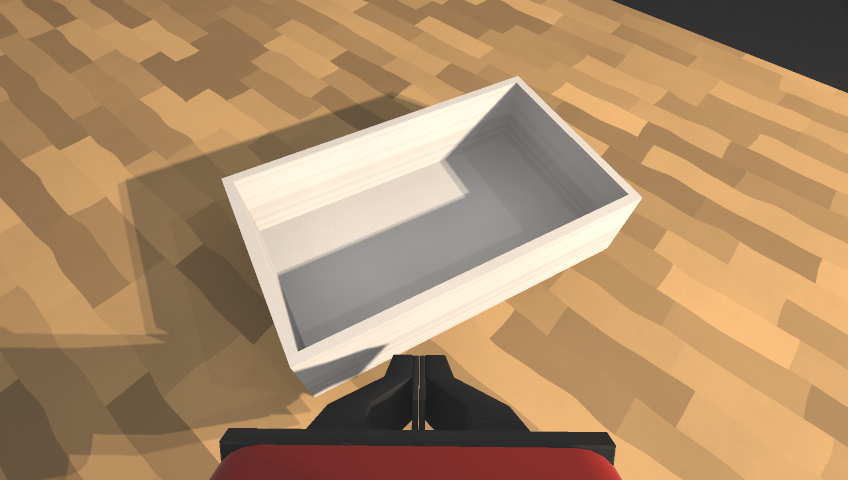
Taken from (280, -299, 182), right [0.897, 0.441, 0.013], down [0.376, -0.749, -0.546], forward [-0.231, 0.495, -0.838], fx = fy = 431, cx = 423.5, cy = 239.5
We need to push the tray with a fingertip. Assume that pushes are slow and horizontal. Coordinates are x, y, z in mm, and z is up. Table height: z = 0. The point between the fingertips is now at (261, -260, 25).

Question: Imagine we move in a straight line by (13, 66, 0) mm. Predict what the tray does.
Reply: It slides, and turns counterclockwise by about 10° (seen from above).

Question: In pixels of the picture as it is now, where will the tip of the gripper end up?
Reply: (513, 250)
